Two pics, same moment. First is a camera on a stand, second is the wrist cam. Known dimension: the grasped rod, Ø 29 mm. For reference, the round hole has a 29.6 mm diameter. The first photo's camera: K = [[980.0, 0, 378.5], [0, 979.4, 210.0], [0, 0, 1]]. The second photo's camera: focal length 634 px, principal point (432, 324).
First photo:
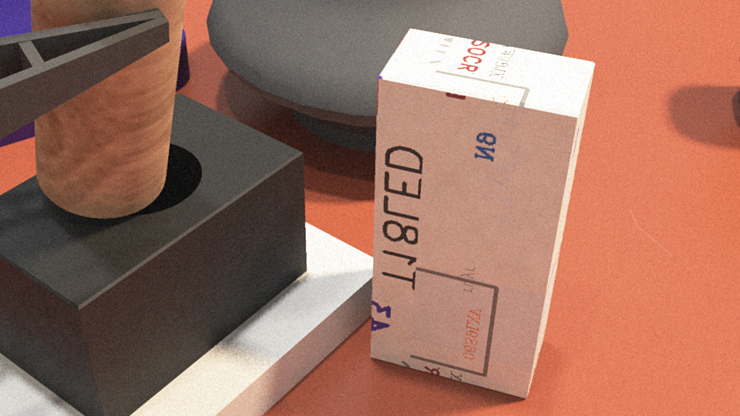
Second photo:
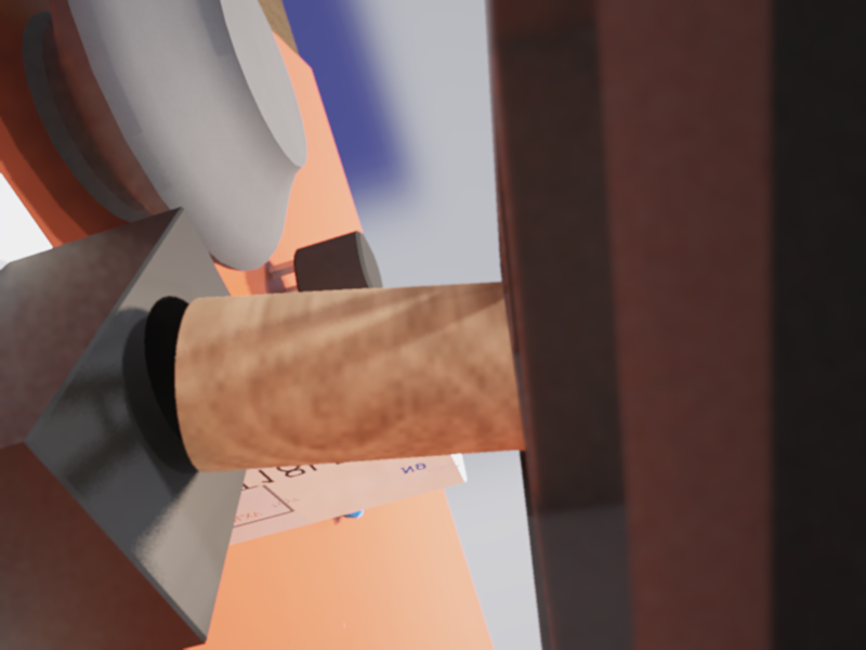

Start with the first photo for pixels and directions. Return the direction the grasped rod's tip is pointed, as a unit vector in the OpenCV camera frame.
[-0.23, 0.64, 0.73]
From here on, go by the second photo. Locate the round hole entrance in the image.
(193, 373)
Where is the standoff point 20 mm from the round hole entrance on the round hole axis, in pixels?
(296, 343)
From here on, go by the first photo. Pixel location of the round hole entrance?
(139, 176)
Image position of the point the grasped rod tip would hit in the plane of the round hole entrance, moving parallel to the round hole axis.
(105, 189)
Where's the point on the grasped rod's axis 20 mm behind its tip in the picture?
(104, 108)
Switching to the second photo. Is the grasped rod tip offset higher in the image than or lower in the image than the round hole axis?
Lower
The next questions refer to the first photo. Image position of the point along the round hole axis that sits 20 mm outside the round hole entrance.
(128, 106)
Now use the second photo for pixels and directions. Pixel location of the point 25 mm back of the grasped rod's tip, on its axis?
(355, 374)
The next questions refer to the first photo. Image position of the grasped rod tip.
(102, 170)
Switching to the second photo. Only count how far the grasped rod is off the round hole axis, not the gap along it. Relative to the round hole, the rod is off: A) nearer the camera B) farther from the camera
A
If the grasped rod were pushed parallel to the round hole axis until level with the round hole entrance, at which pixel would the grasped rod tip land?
(174, 393)
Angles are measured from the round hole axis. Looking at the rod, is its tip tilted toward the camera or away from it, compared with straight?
toward
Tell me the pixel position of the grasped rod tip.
(205, 384)
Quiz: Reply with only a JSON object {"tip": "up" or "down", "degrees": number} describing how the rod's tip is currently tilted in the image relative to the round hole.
{"tip": "up", "degrees": 13.0}
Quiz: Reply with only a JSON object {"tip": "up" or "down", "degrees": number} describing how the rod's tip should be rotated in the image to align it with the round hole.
{"tip": "down", "degrees": 13.0}
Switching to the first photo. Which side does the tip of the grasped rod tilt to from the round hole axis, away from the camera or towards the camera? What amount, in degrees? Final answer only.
12.5 degrees away
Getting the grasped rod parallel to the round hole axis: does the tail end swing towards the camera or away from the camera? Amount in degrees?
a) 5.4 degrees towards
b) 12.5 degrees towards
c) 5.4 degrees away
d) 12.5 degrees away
d
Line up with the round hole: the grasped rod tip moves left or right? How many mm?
8 mm right
